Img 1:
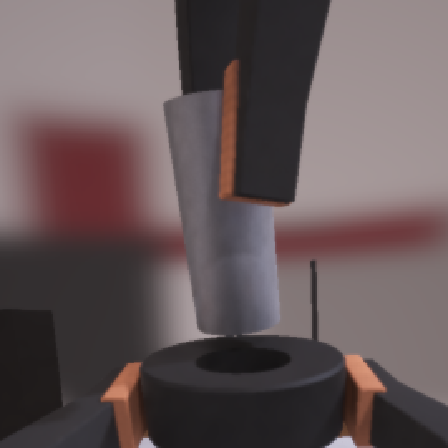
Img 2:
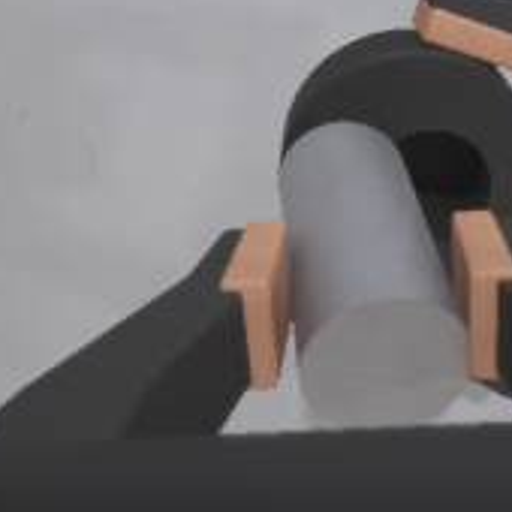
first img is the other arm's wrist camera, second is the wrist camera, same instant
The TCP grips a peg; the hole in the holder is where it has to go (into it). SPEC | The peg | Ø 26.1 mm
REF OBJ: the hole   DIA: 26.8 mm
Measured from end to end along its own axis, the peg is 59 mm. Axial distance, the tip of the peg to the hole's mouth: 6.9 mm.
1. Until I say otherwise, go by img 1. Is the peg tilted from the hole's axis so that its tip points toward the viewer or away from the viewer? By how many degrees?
away, 6°

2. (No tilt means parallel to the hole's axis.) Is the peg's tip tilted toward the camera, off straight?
No.

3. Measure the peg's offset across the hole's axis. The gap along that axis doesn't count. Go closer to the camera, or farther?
Closer.

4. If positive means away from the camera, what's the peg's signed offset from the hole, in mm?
+19.9 mm

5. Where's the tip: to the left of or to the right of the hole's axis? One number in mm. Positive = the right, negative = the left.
-0.8
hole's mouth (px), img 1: (243, 359)
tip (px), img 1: (238, 321)
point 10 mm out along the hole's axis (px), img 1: (241, 323)
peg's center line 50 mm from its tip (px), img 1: (218, 138)
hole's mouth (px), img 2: (430, 189)
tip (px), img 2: (342, 180)
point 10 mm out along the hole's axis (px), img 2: (436, 208)
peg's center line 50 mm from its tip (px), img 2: (378, 333)
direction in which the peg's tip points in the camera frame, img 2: [-0.16, -0.56, 0.81]
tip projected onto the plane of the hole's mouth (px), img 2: (341, 168)
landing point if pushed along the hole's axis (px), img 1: (239, 343)

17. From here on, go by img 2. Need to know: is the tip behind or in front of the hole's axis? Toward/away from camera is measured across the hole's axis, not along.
in front

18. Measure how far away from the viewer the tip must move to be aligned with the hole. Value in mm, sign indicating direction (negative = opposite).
+8.7

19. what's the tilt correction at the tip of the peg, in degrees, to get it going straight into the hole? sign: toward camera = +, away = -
-6°

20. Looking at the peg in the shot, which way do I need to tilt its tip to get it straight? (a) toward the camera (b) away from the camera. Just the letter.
b
